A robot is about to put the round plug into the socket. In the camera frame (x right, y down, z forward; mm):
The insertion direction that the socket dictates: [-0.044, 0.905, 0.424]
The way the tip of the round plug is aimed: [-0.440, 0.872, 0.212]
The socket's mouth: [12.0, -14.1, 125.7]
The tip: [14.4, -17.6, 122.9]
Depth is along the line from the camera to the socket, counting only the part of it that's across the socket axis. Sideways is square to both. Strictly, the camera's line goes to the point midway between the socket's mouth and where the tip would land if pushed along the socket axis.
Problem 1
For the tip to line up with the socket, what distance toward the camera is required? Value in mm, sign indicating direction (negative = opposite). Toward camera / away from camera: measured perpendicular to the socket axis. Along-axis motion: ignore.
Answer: -1
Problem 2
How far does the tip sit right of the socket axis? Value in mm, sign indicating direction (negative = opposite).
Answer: 2
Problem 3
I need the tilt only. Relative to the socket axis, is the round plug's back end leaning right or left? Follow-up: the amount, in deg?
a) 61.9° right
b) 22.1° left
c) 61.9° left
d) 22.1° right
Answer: d
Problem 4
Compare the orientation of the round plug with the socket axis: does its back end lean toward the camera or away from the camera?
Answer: Away
